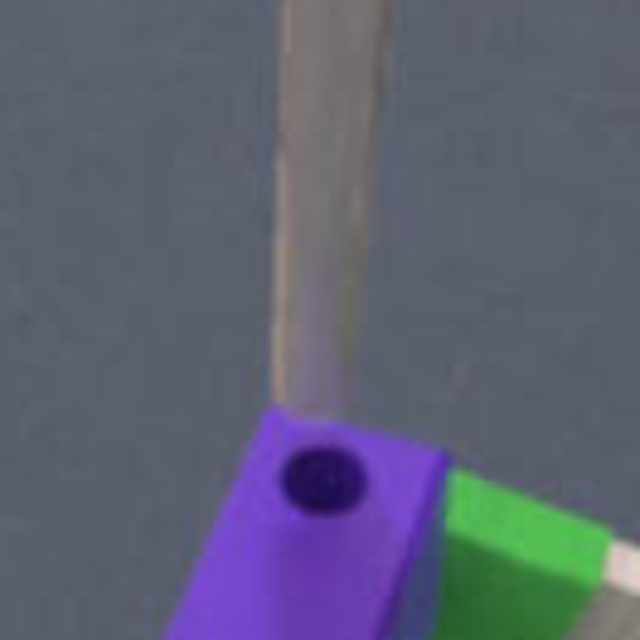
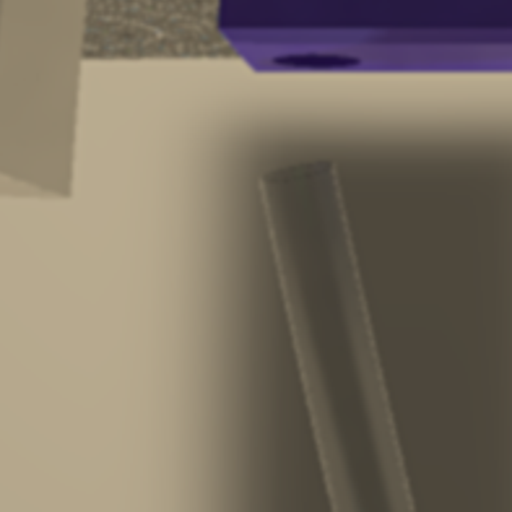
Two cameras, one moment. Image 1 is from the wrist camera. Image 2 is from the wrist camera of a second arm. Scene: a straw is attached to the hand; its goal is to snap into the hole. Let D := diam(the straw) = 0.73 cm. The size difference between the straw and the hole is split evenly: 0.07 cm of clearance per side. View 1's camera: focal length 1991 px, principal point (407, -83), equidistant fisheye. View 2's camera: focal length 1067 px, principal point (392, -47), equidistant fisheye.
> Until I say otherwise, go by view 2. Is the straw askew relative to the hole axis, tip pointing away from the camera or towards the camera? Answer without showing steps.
away
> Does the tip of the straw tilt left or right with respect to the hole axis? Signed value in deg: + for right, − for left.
-12
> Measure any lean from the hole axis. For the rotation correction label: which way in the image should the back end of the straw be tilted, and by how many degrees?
Left, 12°
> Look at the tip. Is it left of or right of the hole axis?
left
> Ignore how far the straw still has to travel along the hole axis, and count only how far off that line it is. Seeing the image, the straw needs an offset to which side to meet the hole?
The right
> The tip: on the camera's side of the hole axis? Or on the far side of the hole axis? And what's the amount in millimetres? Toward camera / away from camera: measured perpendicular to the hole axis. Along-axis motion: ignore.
far side, 2.1 mm
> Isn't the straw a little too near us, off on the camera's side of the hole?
No
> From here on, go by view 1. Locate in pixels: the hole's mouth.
(324, 480)
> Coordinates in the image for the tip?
(312, 390)
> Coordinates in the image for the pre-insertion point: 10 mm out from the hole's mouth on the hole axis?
(326, 415)
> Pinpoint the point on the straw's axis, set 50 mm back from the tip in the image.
(333, 85)
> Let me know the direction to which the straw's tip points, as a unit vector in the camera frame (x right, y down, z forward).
[-0.07, 0.64, 0.77]
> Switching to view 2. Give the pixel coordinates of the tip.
(296, 172)
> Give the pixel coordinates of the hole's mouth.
(316, 61)
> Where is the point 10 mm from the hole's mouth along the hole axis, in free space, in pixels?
(315, 164)
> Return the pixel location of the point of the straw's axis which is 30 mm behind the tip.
(365, 475)
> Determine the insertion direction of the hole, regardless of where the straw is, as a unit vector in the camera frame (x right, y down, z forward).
[0.00, -0.97, 0.26]
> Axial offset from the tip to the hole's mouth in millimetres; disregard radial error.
10.6 mm
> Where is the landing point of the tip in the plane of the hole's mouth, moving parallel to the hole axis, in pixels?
(298, 64)
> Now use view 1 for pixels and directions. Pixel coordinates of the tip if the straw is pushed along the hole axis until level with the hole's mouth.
(311, 460)
